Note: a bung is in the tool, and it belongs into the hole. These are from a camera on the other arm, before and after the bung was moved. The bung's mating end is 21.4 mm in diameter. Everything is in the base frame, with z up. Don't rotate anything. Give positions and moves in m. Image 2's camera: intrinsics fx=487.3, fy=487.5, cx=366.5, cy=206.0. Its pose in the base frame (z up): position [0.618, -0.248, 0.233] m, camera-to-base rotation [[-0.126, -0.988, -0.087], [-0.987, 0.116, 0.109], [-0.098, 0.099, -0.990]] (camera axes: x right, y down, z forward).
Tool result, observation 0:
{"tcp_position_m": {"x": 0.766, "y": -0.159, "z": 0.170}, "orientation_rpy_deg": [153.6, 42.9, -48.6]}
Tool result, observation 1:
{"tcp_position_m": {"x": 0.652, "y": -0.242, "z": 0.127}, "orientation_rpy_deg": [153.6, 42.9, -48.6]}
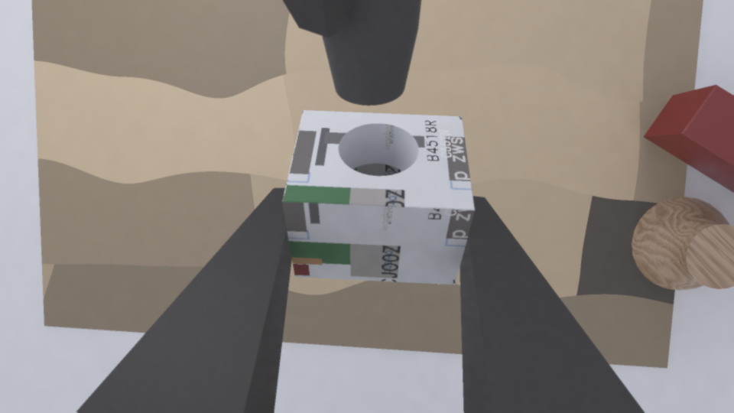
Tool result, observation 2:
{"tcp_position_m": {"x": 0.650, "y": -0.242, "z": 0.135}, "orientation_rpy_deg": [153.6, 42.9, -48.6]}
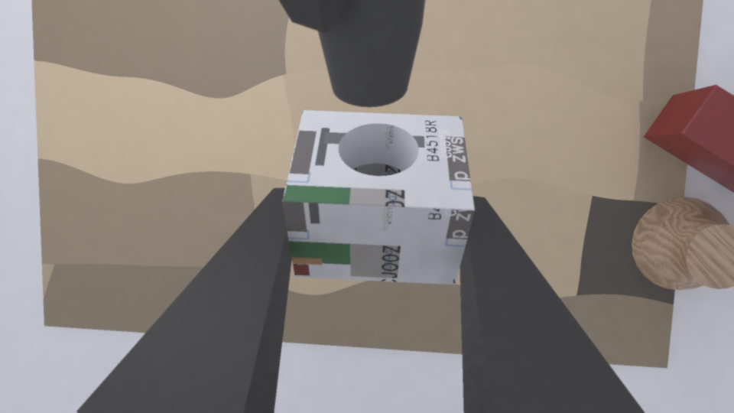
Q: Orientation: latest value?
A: [153.6, 42.9, -48.6]
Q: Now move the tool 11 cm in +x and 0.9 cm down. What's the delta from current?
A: {"x": 0.110, "y": 0.000, "z": -0.009}
